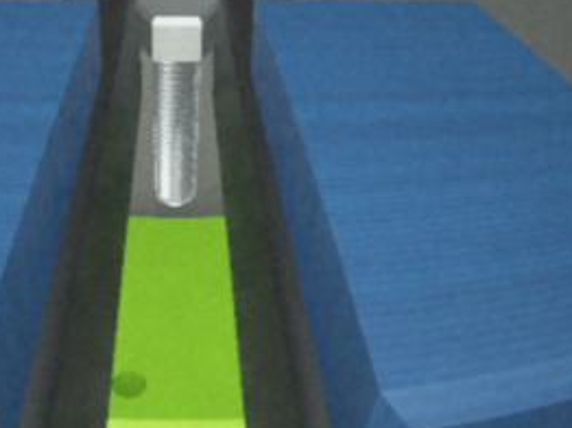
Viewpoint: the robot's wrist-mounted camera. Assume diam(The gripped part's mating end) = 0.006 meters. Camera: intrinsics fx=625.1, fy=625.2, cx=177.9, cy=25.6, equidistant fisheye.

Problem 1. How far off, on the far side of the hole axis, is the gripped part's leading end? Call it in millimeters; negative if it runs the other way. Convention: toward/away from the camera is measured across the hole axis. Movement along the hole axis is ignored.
+0.7
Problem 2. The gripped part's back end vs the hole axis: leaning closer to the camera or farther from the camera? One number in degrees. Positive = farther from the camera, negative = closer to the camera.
-11
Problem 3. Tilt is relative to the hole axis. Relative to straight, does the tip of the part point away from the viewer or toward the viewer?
away
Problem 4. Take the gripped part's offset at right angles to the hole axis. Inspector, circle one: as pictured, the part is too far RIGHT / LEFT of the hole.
Right
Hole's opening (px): (129, 384)
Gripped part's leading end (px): (175, 191)
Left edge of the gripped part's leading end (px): (155, 191)
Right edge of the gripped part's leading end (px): (194, 190)
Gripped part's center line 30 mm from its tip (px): (176, 20)
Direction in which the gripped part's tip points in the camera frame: [-0.01, 0.83, 0.55]
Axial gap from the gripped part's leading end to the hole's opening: 48.7 mm
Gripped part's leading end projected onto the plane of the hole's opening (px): (176, 379)
